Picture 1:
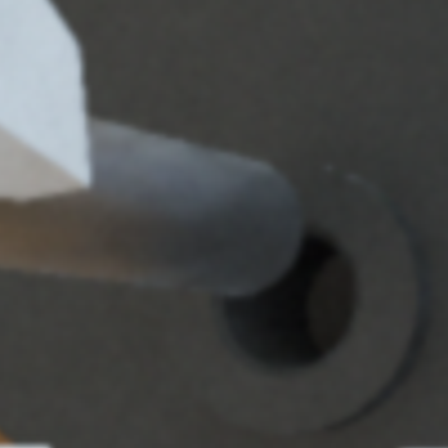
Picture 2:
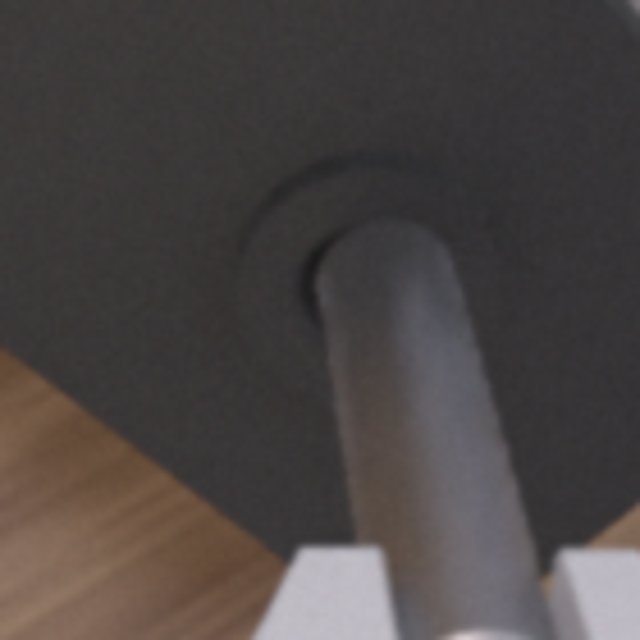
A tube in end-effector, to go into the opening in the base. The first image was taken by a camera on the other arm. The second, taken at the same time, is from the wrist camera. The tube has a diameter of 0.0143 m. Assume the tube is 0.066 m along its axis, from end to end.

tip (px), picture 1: x=239, y=227
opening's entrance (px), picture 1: x=284, y=298
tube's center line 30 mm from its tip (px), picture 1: x=102, y=201
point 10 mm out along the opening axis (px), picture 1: x=246, y=294
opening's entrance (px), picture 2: x=370, y=291
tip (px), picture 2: x=386, y=281
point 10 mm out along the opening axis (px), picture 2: x=379, y=337
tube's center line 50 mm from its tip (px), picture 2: x=450, y=576
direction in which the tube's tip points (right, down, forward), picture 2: [0.01, -0.58, 0.81]
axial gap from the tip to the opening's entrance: 10.5 mm
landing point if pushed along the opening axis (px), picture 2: x=375, y=235
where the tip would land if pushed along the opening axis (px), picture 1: x=279, y=235
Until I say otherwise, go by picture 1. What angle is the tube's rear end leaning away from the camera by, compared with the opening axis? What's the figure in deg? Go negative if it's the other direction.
0
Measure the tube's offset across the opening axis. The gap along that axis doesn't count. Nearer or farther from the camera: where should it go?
nearer
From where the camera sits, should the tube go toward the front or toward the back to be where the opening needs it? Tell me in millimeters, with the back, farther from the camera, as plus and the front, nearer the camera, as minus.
-1.9 mm
